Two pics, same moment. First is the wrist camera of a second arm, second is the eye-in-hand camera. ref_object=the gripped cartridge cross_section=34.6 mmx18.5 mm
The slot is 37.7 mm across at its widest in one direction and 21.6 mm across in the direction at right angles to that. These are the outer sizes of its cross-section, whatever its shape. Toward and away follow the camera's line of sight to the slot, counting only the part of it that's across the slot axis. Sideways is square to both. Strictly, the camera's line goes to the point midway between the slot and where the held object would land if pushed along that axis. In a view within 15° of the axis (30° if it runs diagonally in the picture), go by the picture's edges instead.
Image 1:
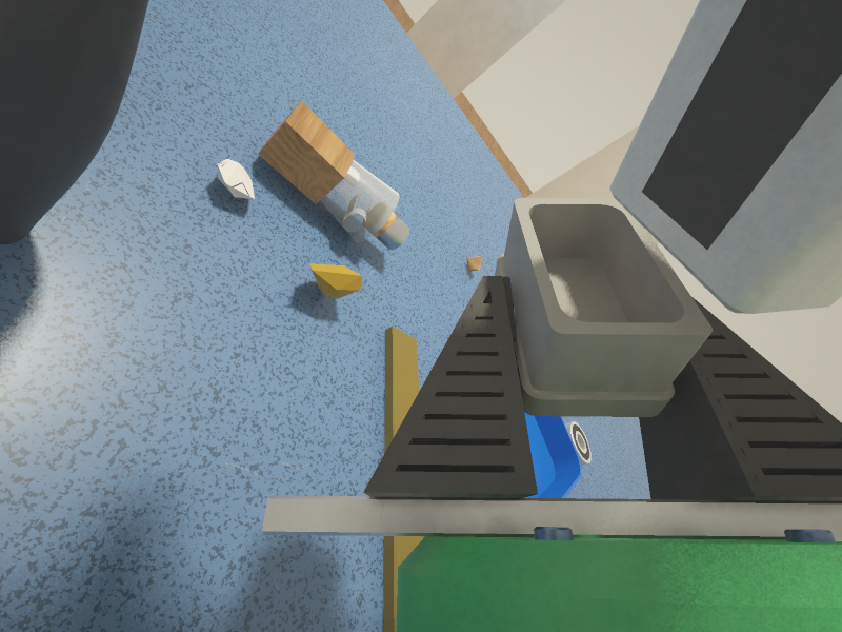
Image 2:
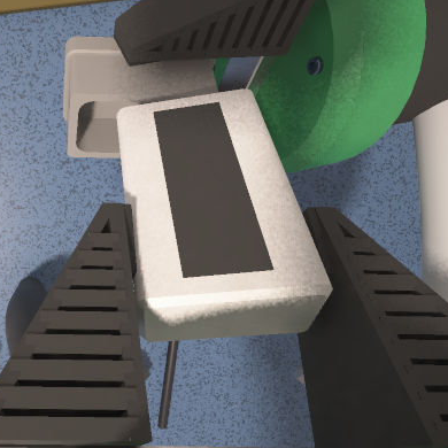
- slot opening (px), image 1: (596, 253)
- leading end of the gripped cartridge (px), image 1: (701, 243)
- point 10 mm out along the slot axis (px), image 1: (613, 209)
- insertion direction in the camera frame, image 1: [0.00, 0.70, 0.72]
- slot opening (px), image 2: (138, 129)
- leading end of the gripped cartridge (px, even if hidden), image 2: (181, 123)
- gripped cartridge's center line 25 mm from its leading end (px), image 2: (197, 190)
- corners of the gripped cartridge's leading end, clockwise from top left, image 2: (120, 108), (246, 89), (238, 137), (125, 152)
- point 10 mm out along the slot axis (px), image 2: (140, 154)
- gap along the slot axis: 9.2 mm
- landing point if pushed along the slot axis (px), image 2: (177, 99)
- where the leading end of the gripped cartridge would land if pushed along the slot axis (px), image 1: (675, 284)

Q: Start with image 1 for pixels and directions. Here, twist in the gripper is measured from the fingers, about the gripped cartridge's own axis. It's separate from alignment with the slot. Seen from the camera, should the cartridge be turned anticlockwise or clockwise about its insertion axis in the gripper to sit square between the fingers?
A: Clockwise

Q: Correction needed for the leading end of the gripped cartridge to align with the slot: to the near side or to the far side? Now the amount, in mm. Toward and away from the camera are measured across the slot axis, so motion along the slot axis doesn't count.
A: 0.8 mm to the far side

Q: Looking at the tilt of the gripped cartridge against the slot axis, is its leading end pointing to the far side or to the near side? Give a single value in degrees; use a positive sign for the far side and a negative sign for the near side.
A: -4

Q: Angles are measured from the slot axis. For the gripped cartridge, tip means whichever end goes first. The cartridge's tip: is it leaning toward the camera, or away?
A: toward

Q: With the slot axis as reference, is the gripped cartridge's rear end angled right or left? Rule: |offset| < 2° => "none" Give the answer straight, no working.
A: right

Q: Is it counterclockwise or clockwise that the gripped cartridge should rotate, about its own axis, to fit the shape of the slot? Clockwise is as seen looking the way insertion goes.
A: clockwise

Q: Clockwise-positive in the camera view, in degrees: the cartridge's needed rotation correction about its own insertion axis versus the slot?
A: 13°

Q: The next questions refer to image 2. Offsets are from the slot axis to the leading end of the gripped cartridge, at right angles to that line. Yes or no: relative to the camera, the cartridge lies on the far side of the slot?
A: No

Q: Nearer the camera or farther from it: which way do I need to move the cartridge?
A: Farther from it.

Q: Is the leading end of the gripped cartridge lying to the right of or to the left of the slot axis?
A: right

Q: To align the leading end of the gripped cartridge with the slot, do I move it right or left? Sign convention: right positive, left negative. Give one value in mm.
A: -12.3
